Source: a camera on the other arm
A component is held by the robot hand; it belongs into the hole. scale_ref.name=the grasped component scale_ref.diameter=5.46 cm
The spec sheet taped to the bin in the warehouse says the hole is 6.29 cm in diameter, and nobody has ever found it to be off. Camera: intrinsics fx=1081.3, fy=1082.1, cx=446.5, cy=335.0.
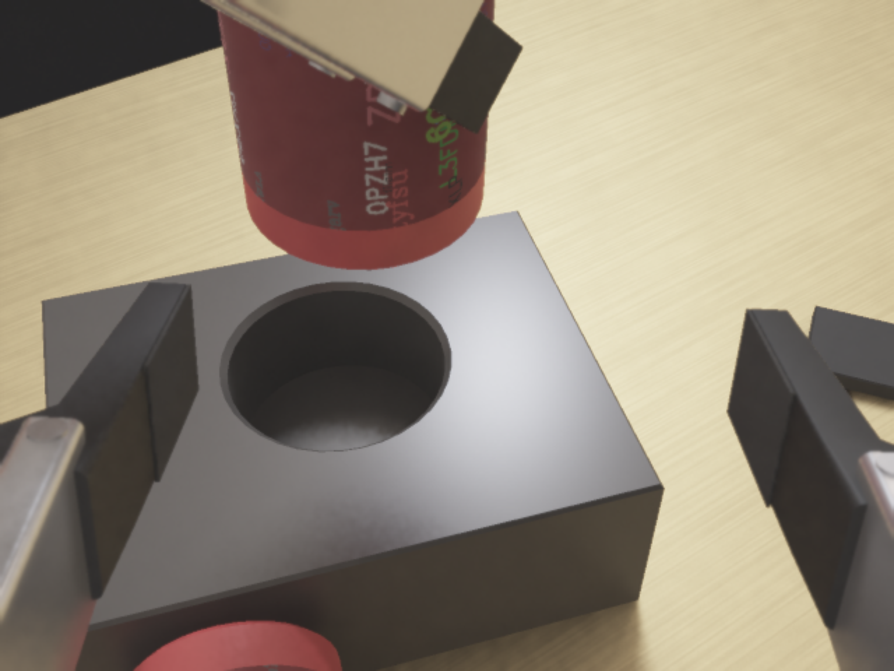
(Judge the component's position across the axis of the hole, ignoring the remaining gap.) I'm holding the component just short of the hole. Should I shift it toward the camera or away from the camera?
I should shift it away from the camera.
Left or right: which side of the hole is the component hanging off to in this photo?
right
